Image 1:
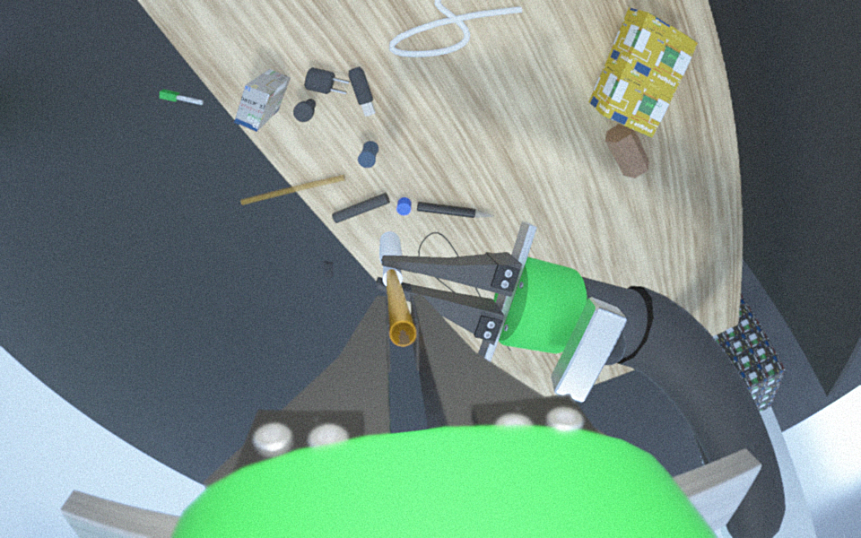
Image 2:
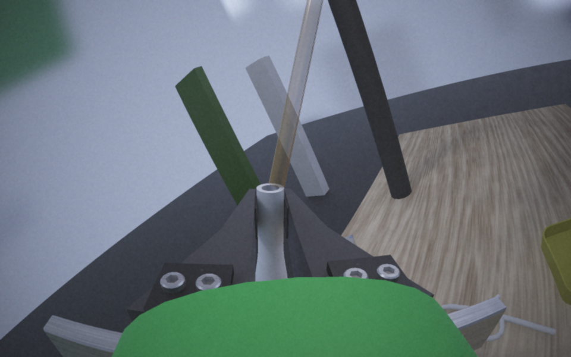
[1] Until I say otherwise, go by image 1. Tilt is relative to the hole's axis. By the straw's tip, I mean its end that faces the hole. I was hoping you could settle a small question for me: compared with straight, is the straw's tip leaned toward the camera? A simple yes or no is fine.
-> No
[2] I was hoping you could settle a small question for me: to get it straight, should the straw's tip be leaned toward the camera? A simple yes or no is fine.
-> Yes
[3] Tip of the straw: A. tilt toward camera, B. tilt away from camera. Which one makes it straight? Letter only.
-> A
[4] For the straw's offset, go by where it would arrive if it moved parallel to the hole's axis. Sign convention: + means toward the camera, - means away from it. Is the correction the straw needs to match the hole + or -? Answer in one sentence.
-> The correction is -.
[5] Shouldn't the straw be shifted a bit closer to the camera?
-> No
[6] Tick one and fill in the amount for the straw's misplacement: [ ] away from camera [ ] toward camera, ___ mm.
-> Toward camera, 3.4 mm
